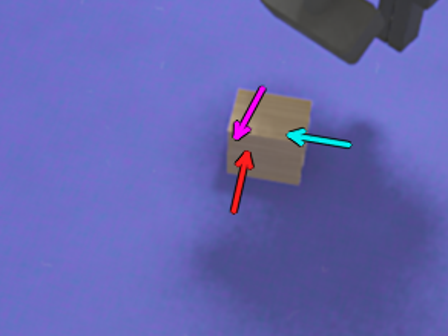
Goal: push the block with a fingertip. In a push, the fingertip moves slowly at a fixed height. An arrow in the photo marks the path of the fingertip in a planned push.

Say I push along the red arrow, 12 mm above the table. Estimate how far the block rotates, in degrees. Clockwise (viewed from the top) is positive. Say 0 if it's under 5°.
30
